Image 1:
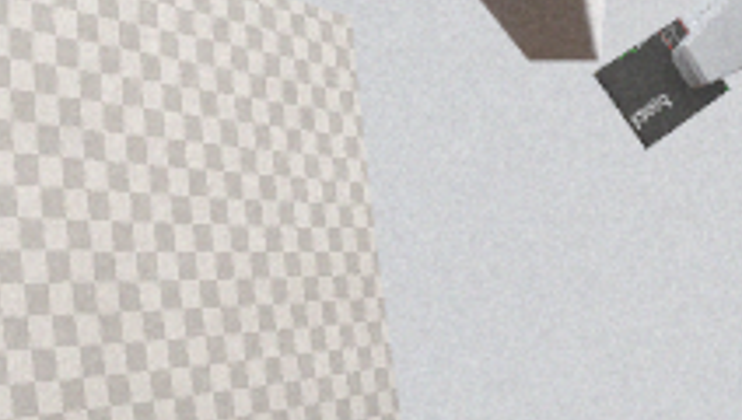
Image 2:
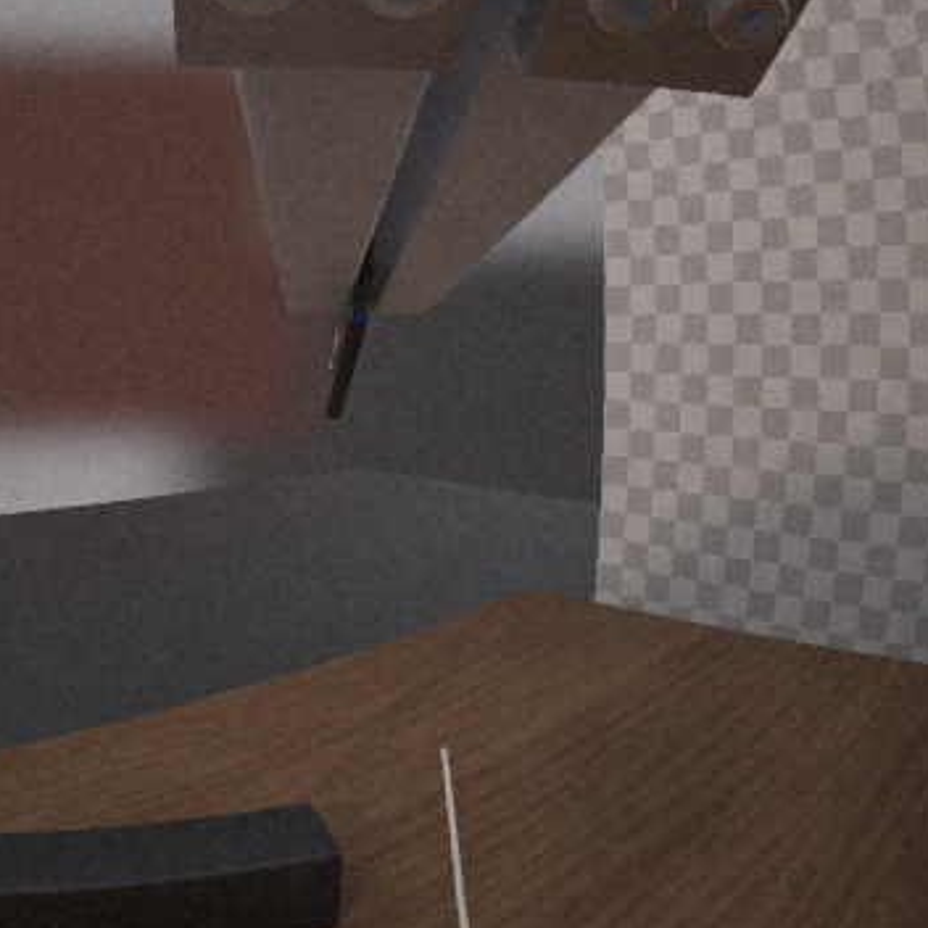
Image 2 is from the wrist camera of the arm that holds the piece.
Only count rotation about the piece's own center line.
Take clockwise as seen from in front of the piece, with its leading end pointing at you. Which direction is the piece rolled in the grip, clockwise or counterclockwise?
counterclockwise

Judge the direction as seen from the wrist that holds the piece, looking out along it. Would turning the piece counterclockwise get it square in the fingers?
yes

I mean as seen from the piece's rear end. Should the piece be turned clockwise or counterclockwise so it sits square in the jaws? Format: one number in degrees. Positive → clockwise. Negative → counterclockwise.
-7.3

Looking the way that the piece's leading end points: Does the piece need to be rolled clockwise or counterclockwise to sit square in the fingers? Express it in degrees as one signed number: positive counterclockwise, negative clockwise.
7.3
